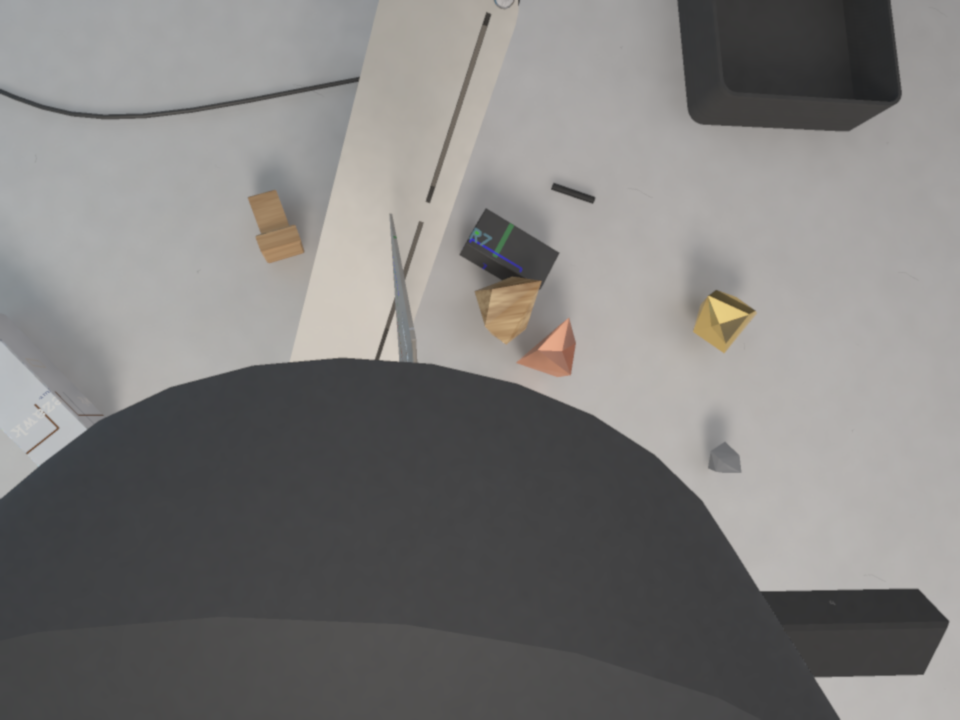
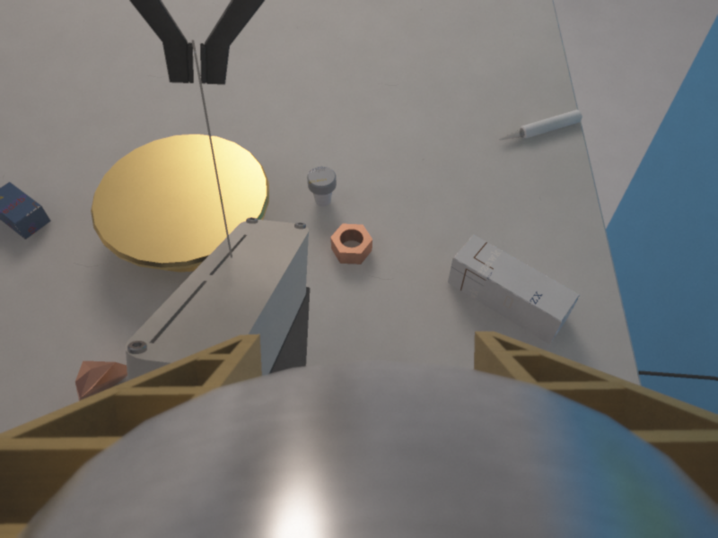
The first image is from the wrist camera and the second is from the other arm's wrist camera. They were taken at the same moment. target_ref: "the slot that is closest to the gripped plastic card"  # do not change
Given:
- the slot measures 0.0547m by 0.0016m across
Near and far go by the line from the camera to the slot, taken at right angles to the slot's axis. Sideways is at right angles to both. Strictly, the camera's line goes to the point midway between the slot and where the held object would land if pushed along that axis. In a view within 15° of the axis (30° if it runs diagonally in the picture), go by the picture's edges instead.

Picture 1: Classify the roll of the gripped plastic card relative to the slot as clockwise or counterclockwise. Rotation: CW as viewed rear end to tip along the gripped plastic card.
counterclockwise
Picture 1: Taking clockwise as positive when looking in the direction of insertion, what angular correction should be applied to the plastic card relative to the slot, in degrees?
20°
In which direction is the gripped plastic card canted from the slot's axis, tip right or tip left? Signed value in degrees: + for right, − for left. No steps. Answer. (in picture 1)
-10
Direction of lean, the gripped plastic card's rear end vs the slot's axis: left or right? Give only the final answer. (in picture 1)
right
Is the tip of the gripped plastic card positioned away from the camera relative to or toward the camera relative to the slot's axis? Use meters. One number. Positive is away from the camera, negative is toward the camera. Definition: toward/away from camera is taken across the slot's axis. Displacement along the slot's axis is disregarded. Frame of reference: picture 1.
-0.0033
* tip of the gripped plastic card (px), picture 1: (396, 296)
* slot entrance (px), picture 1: (397, 297)
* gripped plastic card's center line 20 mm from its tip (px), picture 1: (399, 321)
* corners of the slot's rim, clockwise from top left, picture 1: (418, 222), (423, 224), (378, 363), (373, 362)
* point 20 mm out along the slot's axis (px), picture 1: (390, 318)
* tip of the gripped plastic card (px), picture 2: (228, 239)
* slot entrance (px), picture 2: (229, 253)
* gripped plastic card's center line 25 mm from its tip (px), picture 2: (218, 186)
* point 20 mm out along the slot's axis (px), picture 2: (229, 212)
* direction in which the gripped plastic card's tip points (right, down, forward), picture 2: [0.09, 0.93, 0.36]
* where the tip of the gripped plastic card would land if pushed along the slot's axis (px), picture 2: (228, 255)
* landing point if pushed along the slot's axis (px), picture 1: (398, 288)
